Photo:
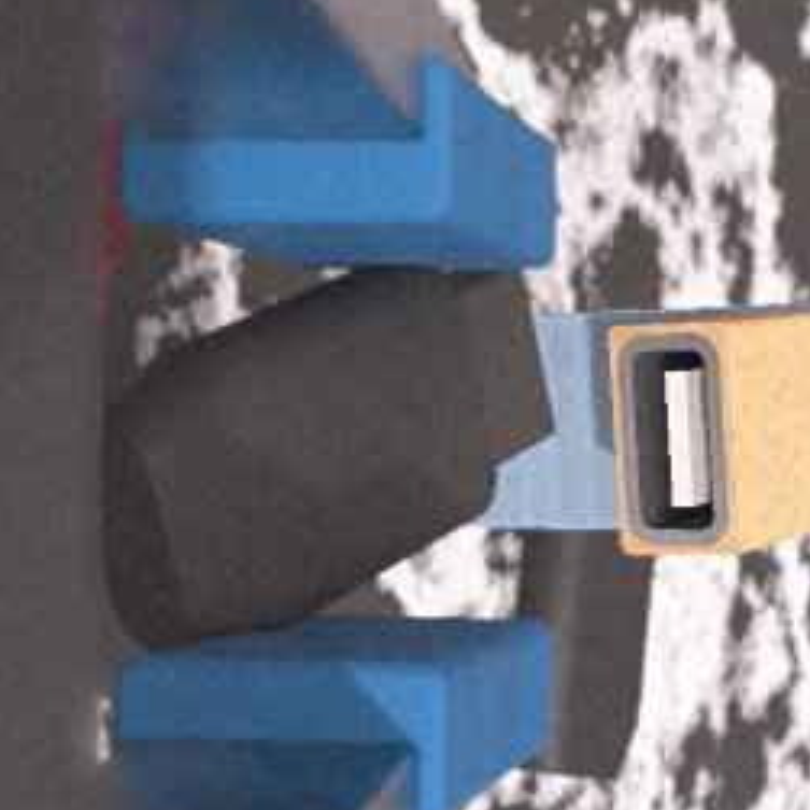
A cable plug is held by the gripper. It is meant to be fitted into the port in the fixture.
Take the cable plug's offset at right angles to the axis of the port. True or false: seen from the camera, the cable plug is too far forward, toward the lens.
False
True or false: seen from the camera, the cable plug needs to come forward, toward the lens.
True
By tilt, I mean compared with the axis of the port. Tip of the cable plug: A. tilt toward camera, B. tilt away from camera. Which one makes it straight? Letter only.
B
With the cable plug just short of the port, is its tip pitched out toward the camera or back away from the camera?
Out toward the camera
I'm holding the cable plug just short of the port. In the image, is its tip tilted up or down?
Up
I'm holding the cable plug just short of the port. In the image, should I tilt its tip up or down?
Down
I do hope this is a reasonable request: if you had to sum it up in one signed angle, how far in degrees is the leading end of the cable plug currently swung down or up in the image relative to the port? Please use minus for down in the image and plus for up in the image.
+14°
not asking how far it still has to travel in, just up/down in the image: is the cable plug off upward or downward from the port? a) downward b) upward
b
